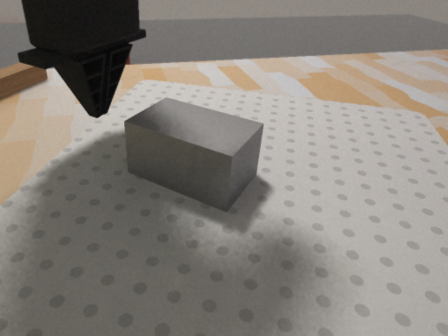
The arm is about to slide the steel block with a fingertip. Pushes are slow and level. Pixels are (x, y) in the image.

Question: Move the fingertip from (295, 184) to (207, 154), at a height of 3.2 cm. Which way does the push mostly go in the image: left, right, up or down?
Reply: left

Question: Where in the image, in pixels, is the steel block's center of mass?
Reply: (193, 148)

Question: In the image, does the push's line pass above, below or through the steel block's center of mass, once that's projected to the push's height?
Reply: Below it

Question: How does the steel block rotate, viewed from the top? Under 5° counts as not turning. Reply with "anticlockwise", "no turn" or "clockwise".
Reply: clockwise
